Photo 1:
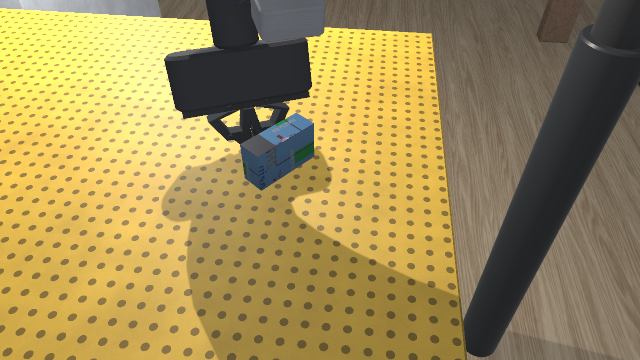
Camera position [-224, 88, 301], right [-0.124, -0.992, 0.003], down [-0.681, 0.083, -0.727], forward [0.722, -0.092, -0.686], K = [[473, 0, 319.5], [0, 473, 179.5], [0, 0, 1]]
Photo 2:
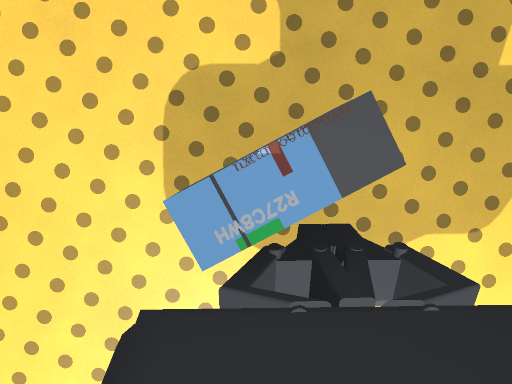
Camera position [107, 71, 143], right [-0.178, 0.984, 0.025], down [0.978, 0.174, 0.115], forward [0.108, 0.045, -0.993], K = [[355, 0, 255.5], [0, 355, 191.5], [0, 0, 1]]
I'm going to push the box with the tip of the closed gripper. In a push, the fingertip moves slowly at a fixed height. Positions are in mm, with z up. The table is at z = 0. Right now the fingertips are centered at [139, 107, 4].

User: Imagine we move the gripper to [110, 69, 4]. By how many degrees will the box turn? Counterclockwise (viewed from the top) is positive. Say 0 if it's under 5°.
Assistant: -28
